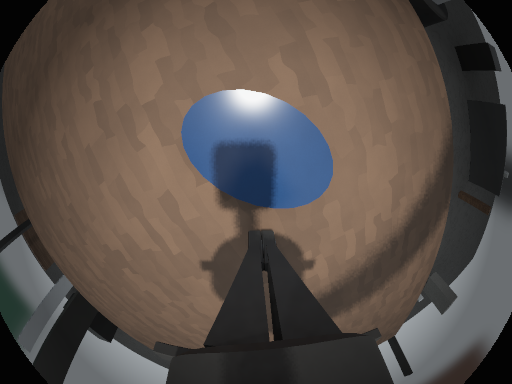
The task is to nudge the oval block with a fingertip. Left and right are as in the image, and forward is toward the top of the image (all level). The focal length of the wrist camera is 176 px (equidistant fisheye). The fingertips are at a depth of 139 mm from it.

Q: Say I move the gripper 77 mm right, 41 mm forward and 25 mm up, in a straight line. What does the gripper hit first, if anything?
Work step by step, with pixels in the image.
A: Path of the gripper's tip: [260, 234] to [373, 198]
Height above the table: 5 mm to 31 mm
Nothing is in the way.
Answer: Nothing

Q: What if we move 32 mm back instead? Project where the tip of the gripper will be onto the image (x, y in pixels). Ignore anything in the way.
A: [260, 263]

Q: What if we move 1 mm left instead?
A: [259, 234]

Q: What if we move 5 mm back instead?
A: [260, 239]
